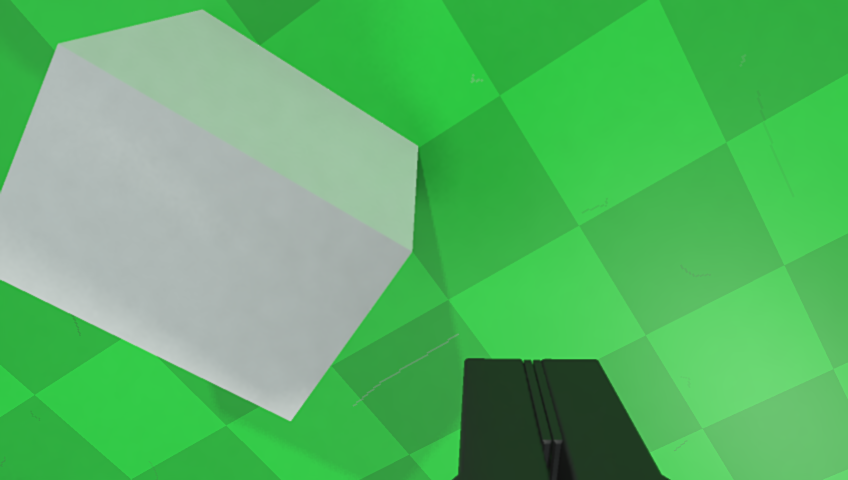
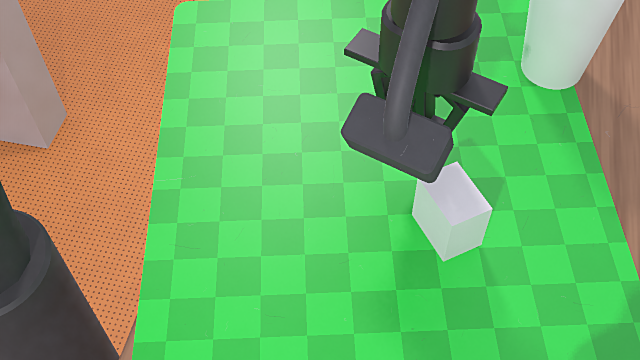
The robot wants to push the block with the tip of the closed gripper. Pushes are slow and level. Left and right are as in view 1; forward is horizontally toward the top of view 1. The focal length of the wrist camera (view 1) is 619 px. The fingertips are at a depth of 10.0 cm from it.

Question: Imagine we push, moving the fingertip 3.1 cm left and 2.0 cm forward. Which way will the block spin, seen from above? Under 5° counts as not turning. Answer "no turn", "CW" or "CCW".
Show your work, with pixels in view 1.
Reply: The push goes from [529, 387] to [332, 276].
In view 1, it goes mostly left.
The center of mass is at [241, 193]. Projected to the push's height, it's at [223, 216].
The push's line passes through the center of mass.
Pushing left, through the center of mass, slides it with almost no turn.
Answer: no turn
